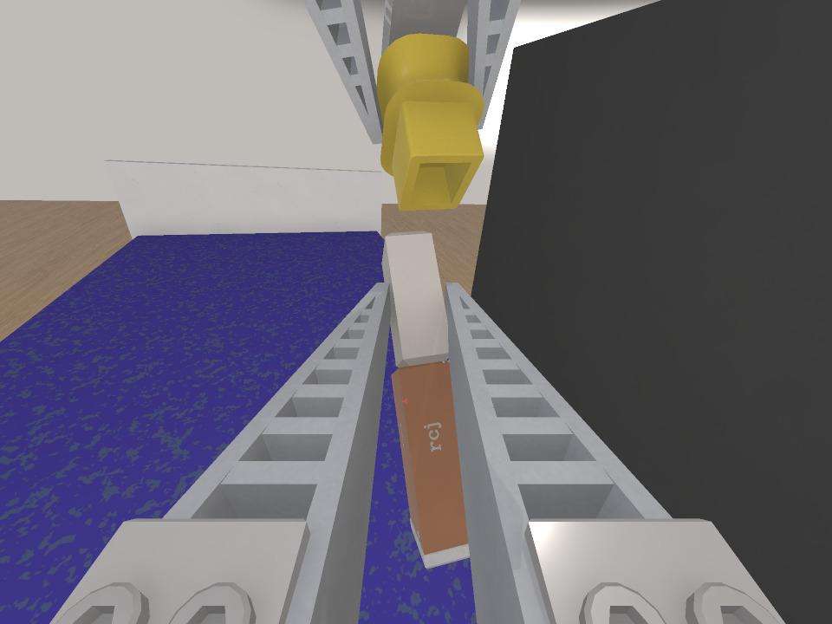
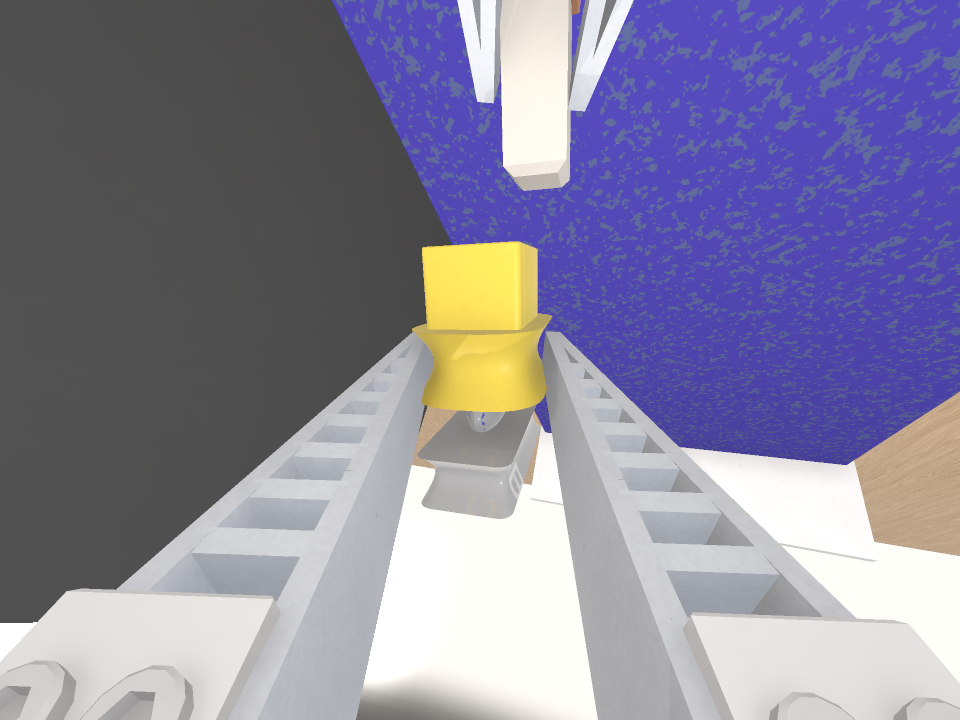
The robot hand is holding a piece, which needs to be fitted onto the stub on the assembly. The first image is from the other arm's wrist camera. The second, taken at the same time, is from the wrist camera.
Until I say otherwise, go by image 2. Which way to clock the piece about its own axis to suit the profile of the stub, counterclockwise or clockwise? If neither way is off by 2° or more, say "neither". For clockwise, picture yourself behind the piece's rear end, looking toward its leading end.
neither
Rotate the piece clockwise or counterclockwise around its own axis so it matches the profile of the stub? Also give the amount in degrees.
1° clockwise
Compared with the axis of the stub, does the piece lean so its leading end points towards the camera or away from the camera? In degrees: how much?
0°
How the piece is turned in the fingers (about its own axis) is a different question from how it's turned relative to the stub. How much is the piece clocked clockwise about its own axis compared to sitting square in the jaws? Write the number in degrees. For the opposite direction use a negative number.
-15
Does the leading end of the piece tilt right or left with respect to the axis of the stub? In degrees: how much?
0°
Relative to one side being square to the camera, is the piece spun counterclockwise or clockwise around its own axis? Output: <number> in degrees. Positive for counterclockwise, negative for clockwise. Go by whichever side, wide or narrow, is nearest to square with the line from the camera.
15
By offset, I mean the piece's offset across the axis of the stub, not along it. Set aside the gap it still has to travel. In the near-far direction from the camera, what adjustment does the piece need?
Move it farther from the camera.
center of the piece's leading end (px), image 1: (437, 186)
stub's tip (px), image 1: (403, 243)
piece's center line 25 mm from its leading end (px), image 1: (424, 120)
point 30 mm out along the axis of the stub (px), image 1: (391, 163)
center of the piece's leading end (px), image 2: (485, 247)
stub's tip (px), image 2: (539, 182)
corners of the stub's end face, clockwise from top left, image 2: (513, 177), (557, 172), (561, 187), (523, 190)
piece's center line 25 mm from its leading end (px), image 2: (488, 349)
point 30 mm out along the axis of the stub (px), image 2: (539, 306)
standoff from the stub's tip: 15.1 mm
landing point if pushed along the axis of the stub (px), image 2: (482, 180)
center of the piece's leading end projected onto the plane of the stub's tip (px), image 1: (445, 229)
